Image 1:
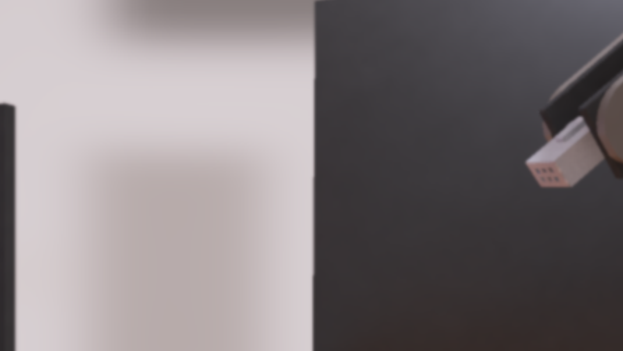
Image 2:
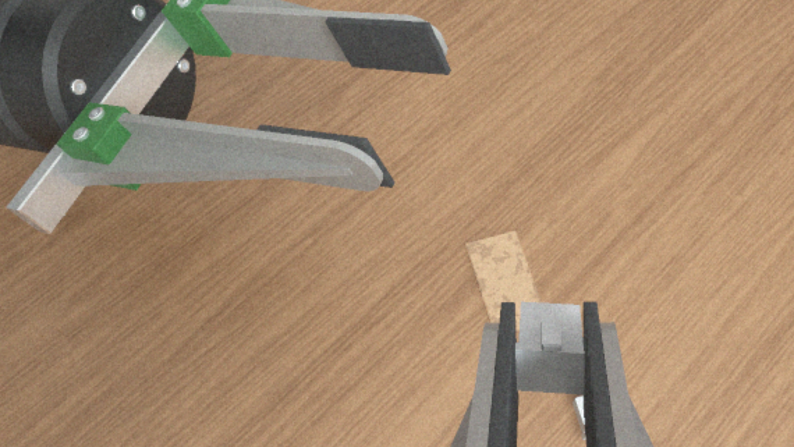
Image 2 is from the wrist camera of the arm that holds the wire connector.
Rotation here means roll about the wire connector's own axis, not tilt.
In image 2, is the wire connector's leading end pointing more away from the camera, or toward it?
away
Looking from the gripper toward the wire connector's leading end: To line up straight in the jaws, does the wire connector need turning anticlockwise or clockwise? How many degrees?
anticlockwise, 4°
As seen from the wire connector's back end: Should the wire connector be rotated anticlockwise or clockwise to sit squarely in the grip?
anticlockwise
